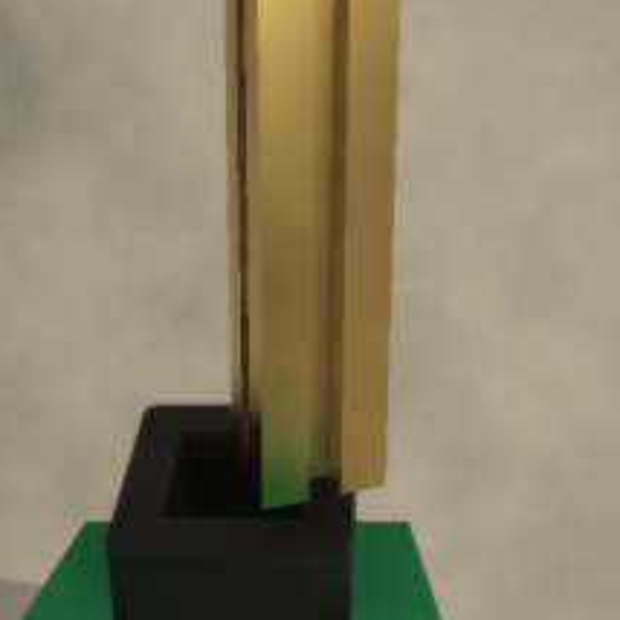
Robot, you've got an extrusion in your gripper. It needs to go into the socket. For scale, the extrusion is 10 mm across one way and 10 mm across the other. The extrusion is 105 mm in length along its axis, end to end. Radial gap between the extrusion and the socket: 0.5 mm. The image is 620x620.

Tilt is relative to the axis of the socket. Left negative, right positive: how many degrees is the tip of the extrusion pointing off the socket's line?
-2.2°

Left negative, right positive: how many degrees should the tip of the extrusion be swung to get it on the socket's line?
2.2°

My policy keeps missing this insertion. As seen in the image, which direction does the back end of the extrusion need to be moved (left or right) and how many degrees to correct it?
Left, 2.2 degrees

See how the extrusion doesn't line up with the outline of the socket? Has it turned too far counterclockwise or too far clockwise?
counterclockwise

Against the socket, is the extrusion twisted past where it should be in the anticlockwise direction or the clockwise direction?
anticlockwise

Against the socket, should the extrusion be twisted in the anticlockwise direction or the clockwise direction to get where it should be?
clockwise

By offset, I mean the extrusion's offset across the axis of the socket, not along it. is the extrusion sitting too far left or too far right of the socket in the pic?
too far right

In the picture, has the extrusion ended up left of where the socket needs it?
No

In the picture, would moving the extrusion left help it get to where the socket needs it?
Yes

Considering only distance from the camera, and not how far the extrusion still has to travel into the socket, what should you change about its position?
Move it farther from the camera

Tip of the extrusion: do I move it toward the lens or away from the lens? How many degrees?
Away from the lens, 5.1°
